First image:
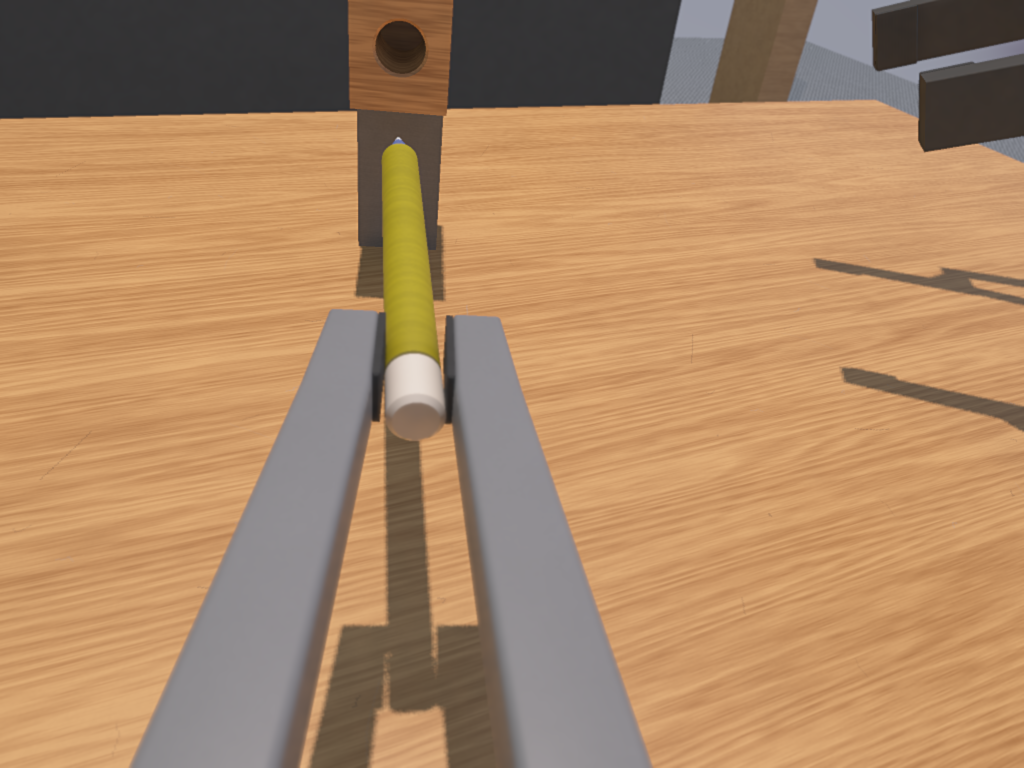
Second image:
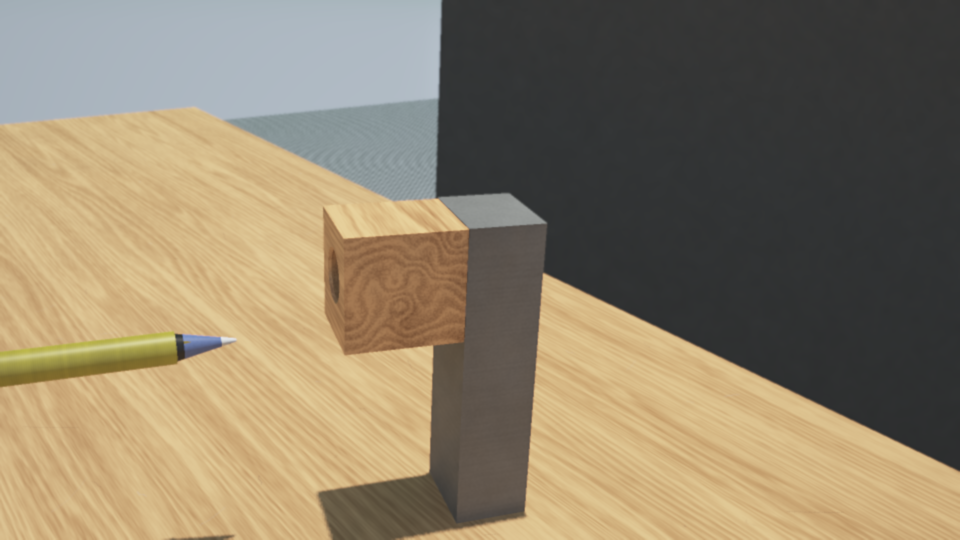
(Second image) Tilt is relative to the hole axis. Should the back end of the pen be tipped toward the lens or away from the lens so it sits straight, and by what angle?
Away from the lens, 2.4°

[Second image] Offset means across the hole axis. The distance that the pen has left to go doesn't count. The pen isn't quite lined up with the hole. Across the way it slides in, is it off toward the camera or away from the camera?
away

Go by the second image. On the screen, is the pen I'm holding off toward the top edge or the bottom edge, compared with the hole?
bottom

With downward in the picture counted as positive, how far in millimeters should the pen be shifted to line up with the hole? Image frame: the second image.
-17 mm
